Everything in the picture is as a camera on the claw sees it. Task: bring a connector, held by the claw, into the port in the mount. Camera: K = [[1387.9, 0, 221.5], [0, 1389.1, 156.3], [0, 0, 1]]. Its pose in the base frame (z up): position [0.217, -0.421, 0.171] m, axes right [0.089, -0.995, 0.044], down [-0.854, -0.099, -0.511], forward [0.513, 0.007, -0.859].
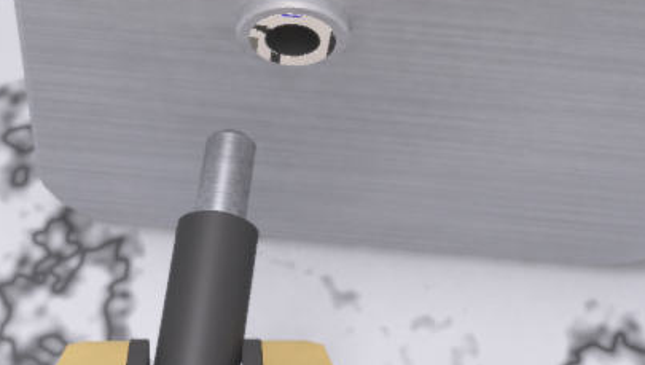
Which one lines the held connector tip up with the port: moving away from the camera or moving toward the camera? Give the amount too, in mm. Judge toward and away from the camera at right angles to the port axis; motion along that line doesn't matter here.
8 mm toward
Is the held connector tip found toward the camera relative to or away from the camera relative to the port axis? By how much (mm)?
8 mm away
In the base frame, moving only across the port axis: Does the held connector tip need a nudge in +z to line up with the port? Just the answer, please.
yes
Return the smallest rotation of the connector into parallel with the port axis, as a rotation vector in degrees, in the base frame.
[0, 3, 3]
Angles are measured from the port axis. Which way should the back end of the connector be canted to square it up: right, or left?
It should be canted right.
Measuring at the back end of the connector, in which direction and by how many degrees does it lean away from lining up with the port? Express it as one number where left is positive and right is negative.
+4°
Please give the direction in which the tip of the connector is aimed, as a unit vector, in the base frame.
[1.00, -0.05, 0.06]
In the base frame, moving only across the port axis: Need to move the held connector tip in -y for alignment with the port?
yes
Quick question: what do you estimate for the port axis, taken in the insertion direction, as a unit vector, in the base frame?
[1.00, 0.01, 0.00]
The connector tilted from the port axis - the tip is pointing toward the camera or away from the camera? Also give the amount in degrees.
3° toward
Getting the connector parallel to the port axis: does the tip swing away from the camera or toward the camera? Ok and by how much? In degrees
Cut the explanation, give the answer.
3° away
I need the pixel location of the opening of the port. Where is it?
(292, 40)
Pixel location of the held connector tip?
(232, 138)
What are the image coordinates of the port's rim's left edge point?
(264, 38)
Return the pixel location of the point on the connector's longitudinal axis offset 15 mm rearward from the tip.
(212, 263)
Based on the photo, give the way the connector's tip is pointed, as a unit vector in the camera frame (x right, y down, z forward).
[0.14, -0.88, 0.46]
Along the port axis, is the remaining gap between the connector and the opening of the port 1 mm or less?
no
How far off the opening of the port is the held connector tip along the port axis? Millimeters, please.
8 mm
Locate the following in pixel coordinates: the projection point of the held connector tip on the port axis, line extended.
(288, 100)
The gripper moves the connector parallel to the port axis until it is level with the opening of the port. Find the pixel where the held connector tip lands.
(237, 79)
